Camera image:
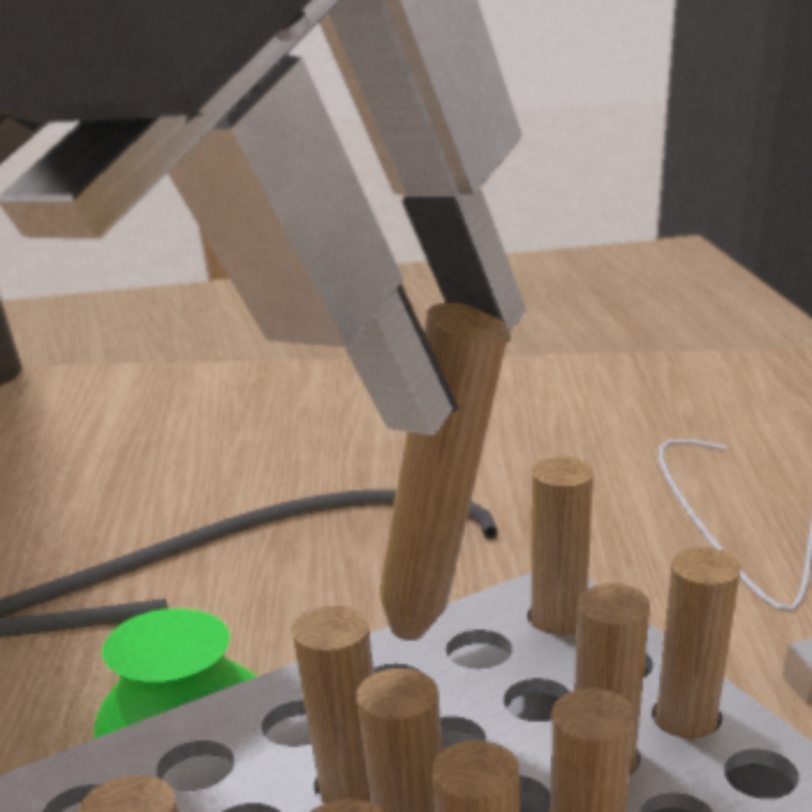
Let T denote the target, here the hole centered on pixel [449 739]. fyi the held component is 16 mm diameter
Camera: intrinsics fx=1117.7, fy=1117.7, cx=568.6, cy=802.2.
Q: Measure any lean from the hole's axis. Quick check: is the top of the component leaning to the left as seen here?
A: No.
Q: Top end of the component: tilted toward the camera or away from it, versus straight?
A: Toward
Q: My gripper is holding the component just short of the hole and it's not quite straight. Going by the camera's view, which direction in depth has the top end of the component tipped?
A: Toward the camera
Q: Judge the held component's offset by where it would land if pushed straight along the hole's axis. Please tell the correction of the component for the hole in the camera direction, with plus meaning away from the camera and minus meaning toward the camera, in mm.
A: -8.7 mm
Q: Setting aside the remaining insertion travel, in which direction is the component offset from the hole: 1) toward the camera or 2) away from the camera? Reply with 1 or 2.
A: 2
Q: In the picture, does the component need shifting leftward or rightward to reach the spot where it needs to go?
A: It needs shifting rightward.
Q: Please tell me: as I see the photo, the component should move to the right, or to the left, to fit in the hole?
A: To the right
